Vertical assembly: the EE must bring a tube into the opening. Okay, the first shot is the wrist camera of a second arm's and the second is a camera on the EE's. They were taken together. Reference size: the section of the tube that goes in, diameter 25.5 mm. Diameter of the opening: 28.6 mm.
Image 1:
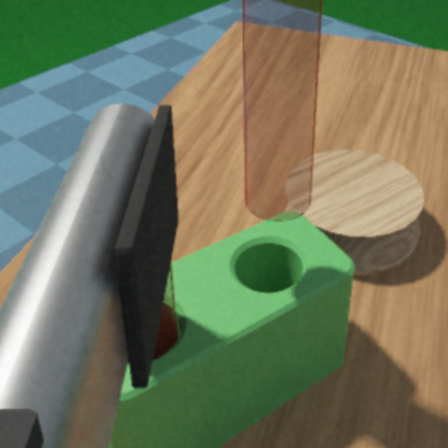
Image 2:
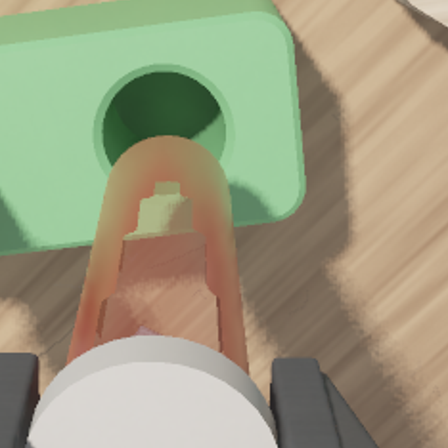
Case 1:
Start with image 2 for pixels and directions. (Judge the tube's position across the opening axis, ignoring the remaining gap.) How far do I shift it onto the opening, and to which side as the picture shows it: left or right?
1.0 mm to the left

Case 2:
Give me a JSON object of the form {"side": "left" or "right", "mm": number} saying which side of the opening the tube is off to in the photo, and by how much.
{"side": "right", "mm": 1.0}

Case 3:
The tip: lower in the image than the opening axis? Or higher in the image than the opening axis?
Lower
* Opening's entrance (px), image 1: (268, 263)
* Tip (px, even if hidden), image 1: (278, 201)
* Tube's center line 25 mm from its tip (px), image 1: (279, 147)
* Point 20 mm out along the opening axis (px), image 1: (269, 226)
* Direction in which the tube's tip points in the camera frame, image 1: [-0.04, 0.87, 0.50]
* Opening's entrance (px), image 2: (163, 136)
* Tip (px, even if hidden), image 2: (167, 196)
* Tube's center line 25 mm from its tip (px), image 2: (165, 231)
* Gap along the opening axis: 35.9 mm
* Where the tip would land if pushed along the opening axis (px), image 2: (168, 156)
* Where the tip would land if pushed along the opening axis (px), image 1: (276, 269)

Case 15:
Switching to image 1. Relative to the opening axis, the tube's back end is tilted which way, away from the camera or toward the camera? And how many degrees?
1 deg toward

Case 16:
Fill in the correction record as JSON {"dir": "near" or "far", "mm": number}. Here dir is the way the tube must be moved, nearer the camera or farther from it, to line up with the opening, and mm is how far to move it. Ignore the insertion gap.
{"dir": "far", "mm": 3.6}

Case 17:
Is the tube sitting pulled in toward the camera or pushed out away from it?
Pulled in toward the camera, 3.6 mm.
